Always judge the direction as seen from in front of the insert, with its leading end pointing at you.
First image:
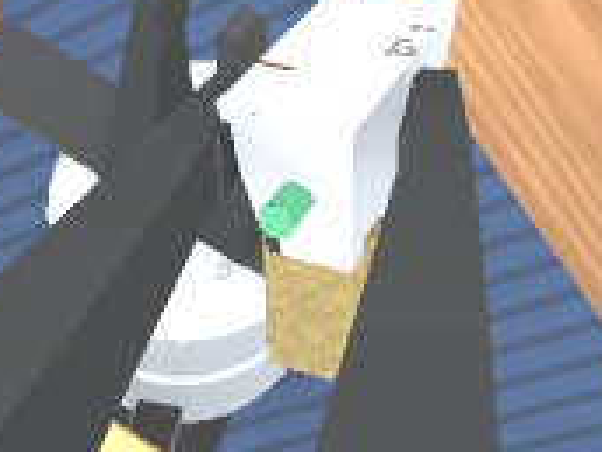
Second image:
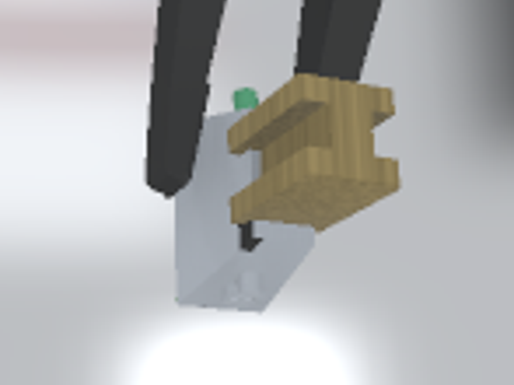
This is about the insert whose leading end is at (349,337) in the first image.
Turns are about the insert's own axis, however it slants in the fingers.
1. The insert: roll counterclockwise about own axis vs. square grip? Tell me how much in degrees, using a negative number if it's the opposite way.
16

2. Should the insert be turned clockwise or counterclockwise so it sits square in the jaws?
clockwise
